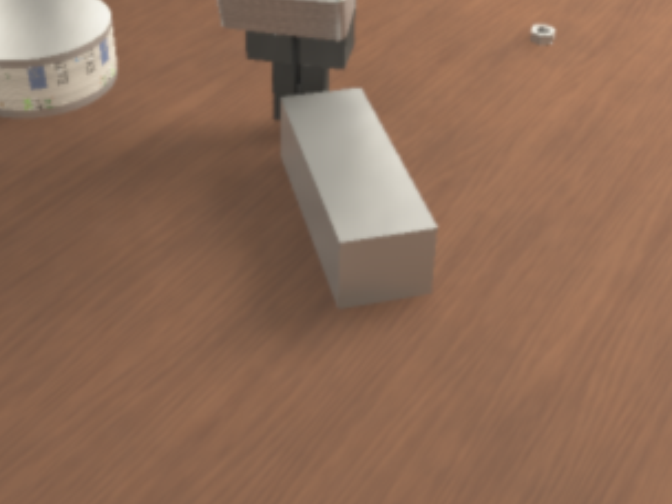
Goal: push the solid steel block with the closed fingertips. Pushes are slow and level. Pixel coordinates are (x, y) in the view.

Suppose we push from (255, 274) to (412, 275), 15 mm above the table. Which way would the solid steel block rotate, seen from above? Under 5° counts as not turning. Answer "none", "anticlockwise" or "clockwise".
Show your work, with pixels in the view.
In the view, it goes mostly right.
The center of mass is at (350, 188).
The push's line passes below the center of mass.
Pushing right, below the center of mass, turns it counterclockwise.
Answer: anticlockwise
